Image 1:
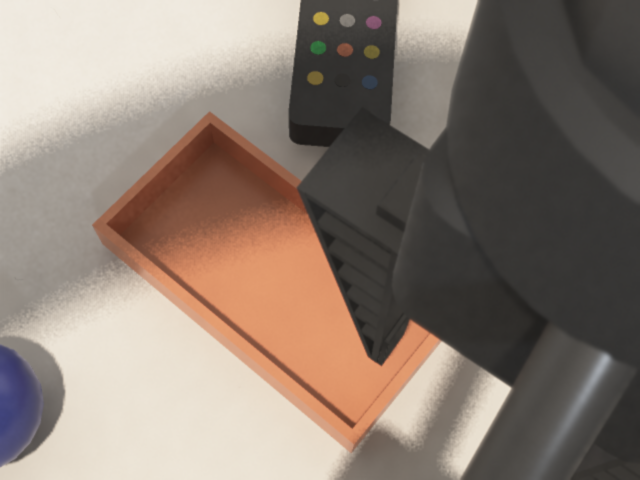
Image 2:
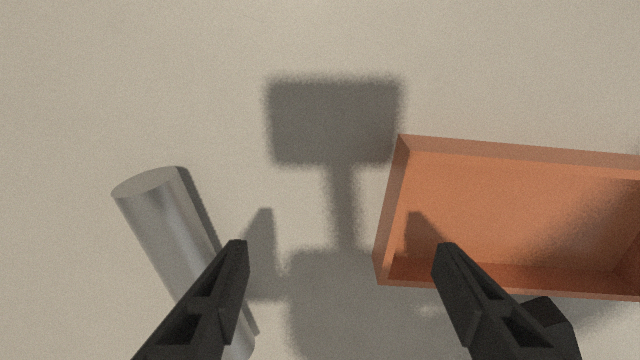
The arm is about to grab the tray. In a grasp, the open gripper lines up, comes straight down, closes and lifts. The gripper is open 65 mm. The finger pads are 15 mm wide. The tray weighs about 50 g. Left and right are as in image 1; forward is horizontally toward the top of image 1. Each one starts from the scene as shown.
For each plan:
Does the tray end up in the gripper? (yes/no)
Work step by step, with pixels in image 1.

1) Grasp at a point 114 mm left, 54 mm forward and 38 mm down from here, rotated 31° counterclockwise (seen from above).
Open fingertips: (87, 285) and (246, 298)
Their height above the table: 8 mm
Way in: clear.
The fingers overlap it by 13 mm from their tips.
Width at the pads: 26 mm
Once gripped, the pads press on it head-on.
Weight: about 50 g
Center of mass: (277, 276), 44 mm horizontally from the middle of where it's gripped
The pads can hold that.
Answer: yes

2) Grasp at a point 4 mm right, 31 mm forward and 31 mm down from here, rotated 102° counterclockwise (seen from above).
Open fingertips: (432, 417) and (489, 270)
Their height above the table: 15 mm
Way in: clear.
The fingers overlap it by 6 mm from their tips.
They meet a corner or a slope.
That's too steep for friction to hold.
Answer: no

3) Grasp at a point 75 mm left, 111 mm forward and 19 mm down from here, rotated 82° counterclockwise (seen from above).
Open fingertips: (205, 196) and (318, 97)
Their height above the table: 27 mm
Way in: clear.
Between the pads: nothing. They close 7 mm short of it.
Answer: no
